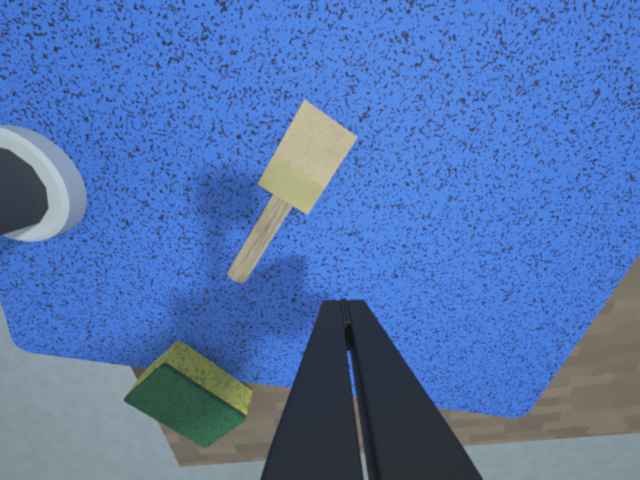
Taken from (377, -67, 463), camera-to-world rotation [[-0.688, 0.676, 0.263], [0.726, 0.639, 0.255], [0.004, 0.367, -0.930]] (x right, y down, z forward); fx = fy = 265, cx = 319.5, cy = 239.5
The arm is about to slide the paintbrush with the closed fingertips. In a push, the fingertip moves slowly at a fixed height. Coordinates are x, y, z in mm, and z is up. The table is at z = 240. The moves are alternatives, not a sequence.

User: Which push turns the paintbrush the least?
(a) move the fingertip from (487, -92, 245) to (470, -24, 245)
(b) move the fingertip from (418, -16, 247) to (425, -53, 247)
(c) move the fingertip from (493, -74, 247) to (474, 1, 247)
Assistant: (b)

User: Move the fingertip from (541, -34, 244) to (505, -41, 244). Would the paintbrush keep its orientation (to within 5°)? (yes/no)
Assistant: yes

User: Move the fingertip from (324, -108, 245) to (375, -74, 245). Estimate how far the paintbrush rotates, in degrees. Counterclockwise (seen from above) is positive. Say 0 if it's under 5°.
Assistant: 0
